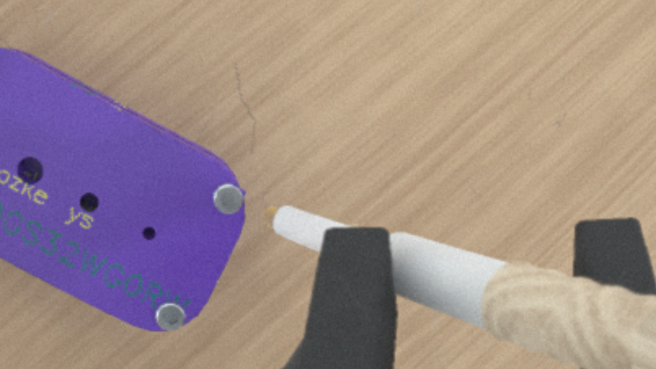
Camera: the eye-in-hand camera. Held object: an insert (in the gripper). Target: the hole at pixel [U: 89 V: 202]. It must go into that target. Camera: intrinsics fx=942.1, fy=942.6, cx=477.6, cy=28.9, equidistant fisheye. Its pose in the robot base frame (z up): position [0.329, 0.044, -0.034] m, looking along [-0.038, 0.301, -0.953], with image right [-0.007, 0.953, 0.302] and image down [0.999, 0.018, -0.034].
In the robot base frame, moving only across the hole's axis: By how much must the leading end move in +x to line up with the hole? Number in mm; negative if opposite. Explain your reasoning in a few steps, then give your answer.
Move right ≈ -34.5 mm, along [-0.01, 1.00, 0.00]
Move down in the image ≈ -0.8 mm, along [1.00, 0.01, 0.00]
x: -34.5 × -0.01 + -0.8 × 1.0 = -0.5 mm
Answer: -0.5
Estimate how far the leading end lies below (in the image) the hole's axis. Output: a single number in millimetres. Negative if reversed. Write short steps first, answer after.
Leading end at (271, 216), hole at (89, 202)
Gap along the axis ≈ 13.3 mm
Pushed straight in, it lands at (265, 205)
Its miss has a component of 4.2 px down in the image
Scale that way ≈ 5.12 px/mm
Offset = 4.2 / 5.12 = 0.8 mm
Answer: 0.8
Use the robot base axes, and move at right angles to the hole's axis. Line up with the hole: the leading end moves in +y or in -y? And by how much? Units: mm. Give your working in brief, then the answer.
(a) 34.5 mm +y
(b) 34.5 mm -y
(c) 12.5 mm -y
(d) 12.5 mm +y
Move right ≈ -34.5 mm, along [-0.01, 1.00, 0.00]
Move down in the image ≈ -0.8 mm, along [1.00, 0.01, 0.00]
y: -34.5 × 1.0 + -0.8 × 0.01 = -34.5 mm
Answer: b
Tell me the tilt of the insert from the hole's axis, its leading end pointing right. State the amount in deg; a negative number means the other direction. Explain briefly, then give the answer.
Leading end at (271, 216)
50 mm back along its center line: (431, 274)
If it were straight, that would be at (305, 277)
The difference has a component of 130.8 px right
At about 7.37 px/mm, that's 130.8 / 7.37 = 17.7 mm
Its tail end leans asin(17.7 / 50) = 21° that way, so its leading end points left
Answer: -21
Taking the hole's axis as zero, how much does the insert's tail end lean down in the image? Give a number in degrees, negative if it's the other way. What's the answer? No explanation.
1
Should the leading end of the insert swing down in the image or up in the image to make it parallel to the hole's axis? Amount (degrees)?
down, 1 degree
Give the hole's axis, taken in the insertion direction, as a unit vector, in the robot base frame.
[0.00, 0.00, -1.00]
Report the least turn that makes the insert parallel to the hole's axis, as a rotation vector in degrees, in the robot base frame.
[21, -1, 0]
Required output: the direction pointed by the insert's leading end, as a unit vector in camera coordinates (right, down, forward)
[-0.62, 0.01, 0.78]
